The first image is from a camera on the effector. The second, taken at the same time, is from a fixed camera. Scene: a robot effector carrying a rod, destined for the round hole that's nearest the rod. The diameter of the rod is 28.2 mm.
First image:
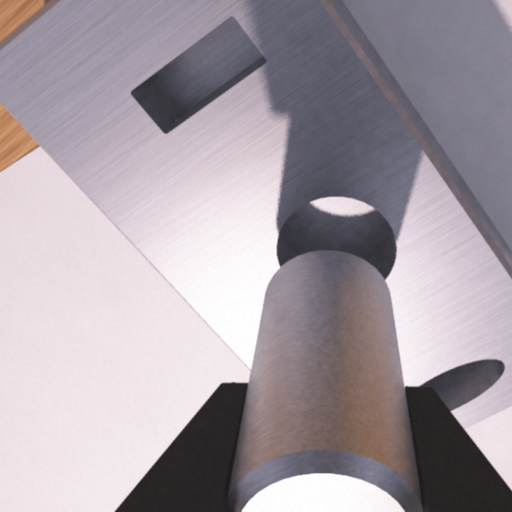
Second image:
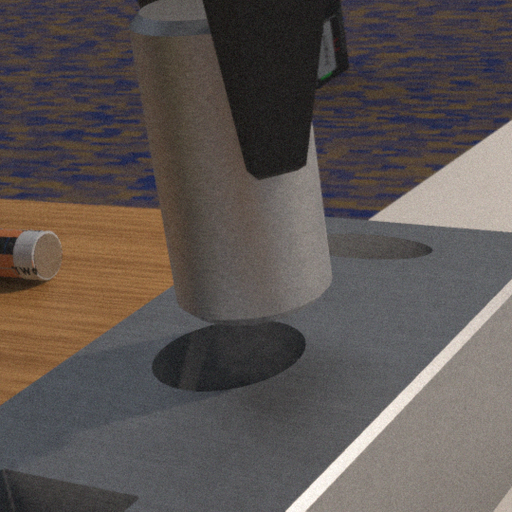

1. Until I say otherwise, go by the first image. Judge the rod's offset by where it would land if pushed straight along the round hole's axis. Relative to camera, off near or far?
Far
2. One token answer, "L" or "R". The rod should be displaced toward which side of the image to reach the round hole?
R
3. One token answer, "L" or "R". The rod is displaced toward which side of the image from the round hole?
L
